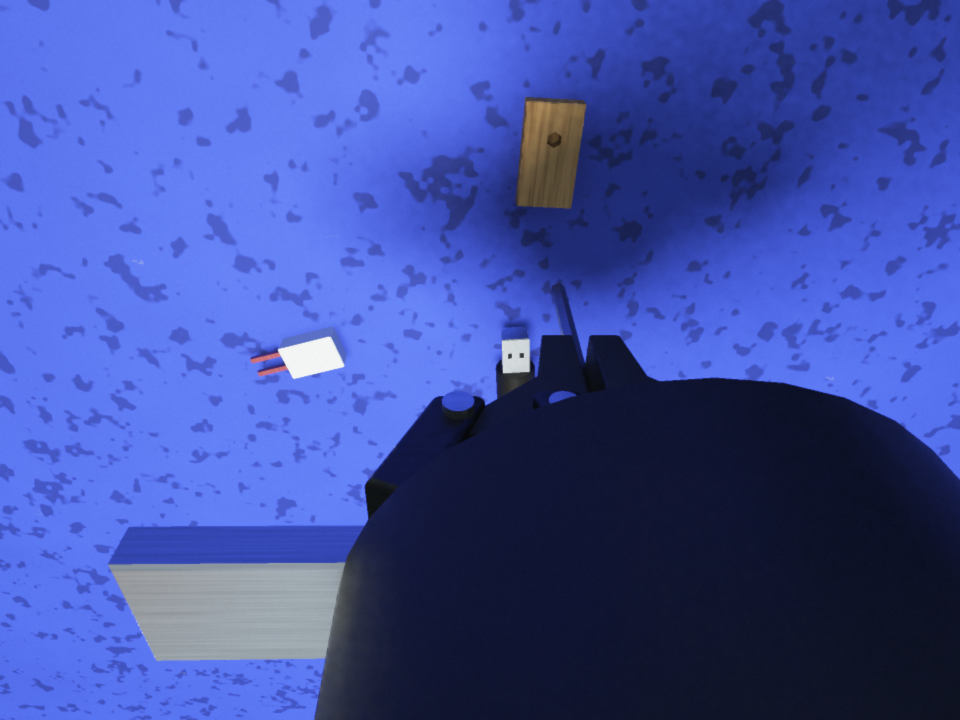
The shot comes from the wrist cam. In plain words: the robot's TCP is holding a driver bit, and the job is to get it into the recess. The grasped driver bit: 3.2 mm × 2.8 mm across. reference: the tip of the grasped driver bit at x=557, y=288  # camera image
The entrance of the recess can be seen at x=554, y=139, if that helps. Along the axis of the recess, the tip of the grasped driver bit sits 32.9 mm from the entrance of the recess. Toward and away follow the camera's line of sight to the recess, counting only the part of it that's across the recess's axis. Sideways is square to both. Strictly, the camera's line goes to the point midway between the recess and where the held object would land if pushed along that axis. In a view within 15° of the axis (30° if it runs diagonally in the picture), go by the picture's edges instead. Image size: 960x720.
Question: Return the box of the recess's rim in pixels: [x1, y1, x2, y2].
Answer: [547, 132, 561, 147]
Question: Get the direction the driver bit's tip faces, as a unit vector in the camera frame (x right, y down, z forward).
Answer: [0.00, -0.54, 0.84]
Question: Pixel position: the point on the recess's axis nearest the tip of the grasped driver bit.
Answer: x=574, y=182
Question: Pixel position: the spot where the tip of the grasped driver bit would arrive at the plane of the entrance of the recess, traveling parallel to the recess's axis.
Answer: x=541, y=231
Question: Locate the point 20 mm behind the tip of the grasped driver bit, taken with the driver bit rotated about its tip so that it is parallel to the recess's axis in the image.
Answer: x=571, y=335
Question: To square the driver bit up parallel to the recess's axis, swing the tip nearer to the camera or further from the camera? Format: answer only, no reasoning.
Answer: Nearer
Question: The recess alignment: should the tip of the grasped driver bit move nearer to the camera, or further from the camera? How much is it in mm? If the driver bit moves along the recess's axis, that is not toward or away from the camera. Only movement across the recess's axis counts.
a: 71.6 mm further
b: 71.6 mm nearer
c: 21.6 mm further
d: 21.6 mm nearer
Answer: d
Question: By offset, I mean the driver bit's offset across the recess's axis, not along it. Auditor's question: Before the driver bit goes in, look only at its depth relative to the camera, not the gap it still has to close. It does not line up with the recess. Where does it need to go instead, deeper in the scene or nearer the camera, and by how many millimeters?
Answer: Nearer the camera, 21.6 mm
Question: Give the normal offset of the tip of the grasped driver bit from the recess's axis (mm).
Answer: 24.2 mm
